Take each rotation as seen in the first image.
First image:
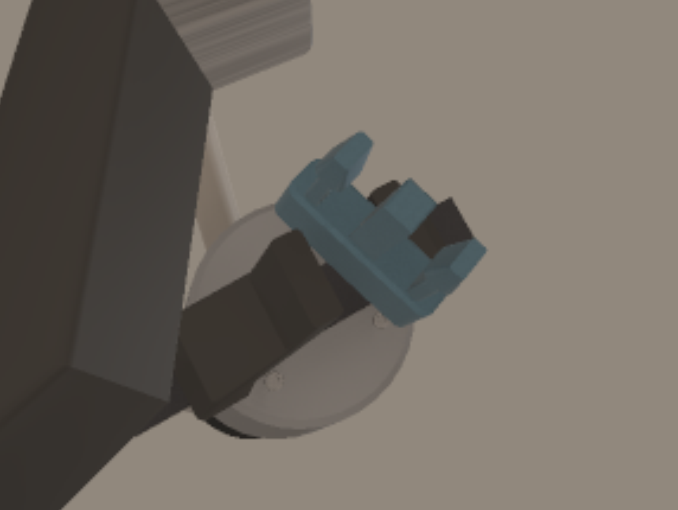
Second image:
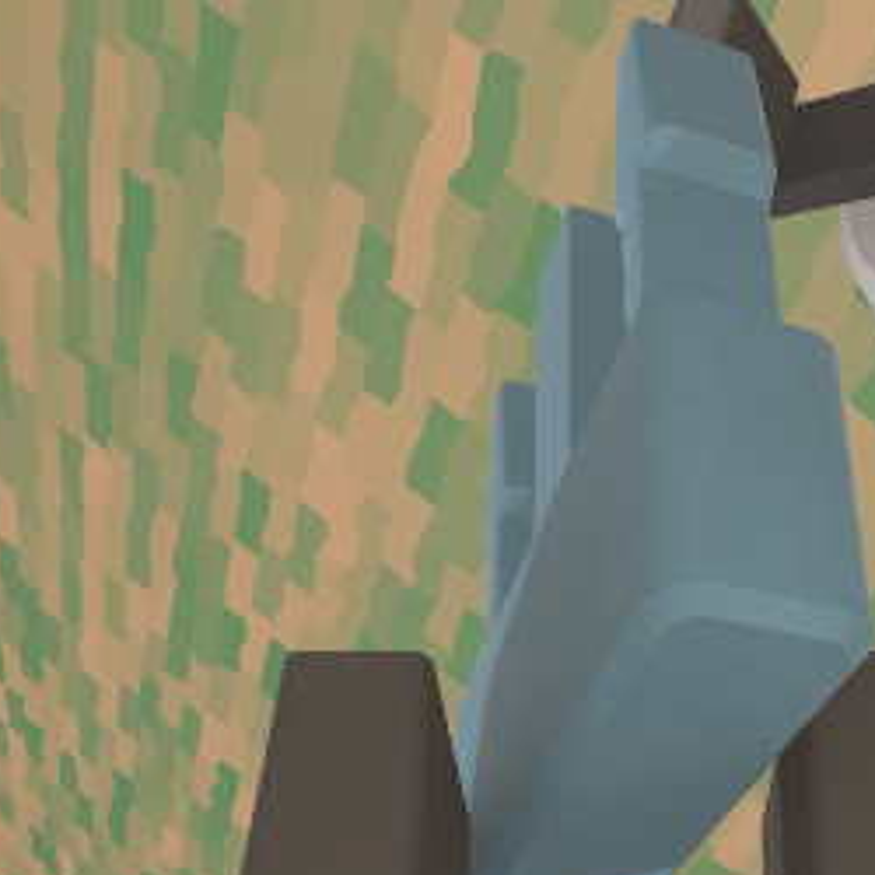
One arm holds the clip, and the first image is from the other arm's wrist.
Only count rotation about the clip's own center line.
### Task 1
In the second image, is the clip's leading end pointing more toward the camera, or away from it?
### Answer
Away
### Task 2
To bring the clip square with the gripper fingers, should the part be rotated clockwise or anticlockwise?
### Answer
Clockwise
